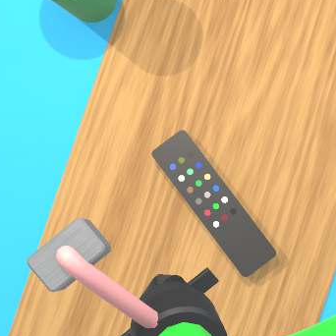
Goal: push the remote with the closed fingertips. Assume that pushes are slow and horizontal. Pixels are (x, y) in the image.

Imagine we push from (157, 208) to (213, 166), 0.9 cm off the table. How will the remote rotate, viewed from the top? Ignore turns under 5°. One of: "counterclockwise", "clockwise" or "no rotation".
clockwise
